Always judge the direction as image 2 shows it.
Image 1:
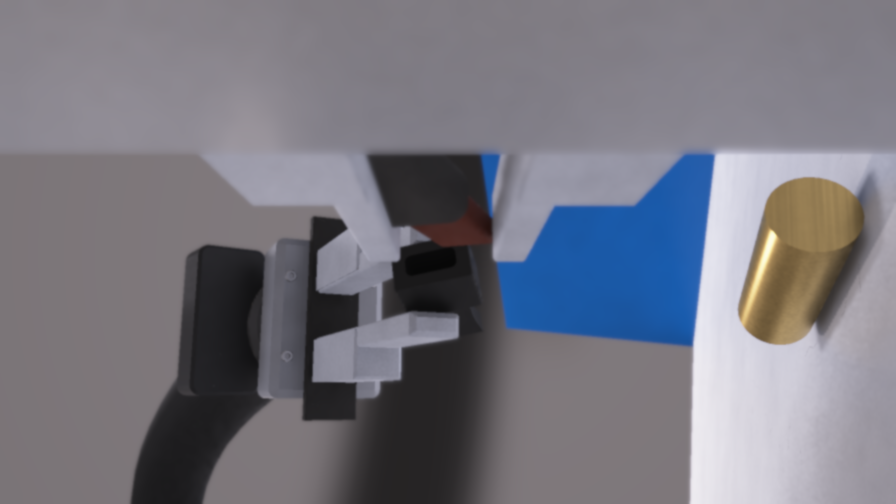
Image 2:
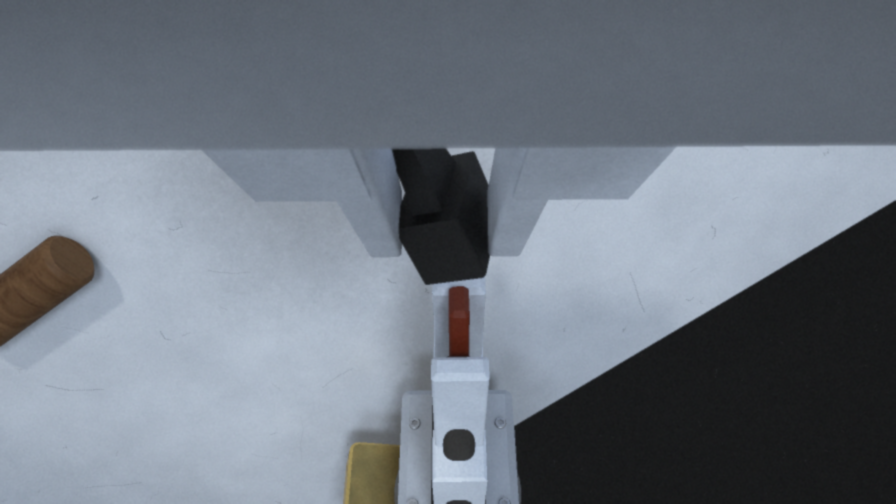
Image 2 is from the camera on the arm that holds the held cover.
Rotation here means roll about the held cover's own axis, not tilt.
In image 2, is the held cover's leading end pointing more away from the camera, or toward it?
away

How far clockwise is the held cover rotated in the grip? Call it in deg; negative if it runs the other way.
12
